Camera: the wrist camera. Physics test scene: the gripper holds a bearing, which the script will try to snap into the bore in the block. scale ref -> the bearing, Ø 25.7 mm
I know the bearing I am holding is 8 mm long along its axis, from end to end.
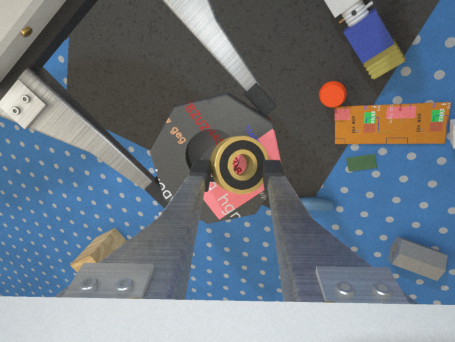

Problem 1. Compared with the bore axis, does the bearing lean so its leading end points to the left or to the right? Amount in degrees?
Left, 18°
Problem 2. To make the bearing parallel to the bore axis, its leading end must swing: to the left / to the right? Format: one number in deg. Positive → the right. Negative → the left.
18
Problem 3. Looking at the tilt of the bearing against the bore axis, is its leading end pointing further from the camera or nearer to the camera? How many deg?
Further, 18°
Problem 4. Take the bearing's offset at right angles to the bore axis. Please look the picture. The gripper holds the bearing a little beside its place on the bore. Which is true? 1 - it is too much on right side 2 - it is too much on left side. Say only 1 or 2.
1
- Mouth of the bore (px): x=212, y=156
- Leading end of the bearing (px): x=236, y=164
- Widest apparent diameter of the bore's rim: 55 px
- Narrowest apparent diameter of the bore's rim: 52 px
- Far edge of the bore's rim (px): x=206, y=181
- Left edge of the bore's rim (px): x=185, y=149
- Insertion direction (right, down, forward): [0.05, -0.29, 0.96]
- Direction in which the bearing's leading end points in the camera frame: [-0.32, -0.06, 0.95]
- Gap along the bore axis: 5.6 mm
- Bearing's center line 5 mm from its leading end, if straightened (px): x=236, y=167
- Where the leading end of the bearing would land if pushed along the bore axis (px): x=237, y=161
